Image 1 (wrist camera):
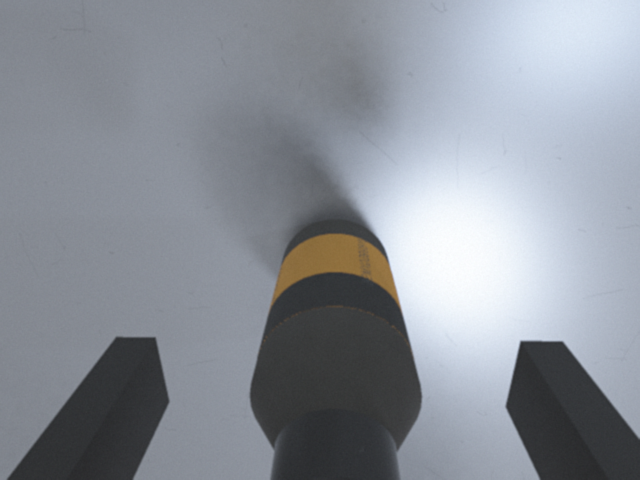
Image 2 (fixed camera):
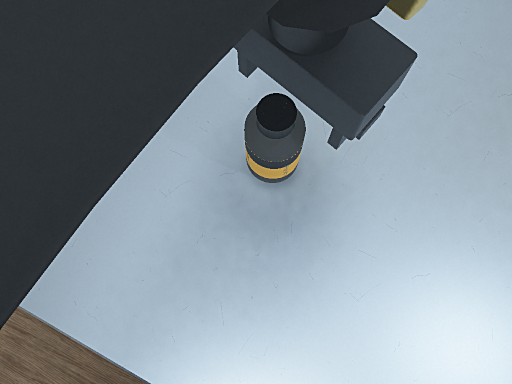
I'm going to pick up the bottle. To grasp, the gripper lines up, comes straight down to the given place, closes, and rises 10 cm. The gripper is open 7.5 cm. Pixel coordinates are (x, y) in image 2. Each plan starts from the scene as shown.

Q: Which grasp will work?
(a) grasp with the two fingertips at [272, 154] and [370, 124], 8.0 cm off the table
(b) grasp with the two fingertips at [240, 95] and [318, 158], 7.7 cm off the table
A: (b)

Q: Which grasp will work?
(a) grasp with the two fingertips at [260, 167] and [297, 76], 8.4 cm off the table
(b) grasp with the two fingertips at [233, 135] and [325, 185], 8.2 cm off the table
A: (a)

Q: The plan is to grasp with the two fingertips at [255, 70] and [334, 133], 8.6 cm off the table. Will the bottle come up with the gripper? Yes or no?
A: No
